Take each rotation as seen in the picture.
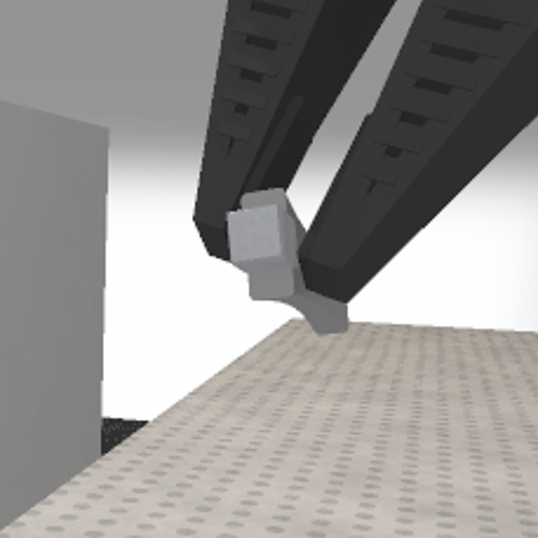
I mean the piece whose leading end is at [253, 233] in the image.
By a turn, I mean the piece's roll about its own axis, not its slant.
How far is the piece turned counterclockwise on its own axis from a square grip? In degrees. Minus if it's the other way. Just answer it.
+27
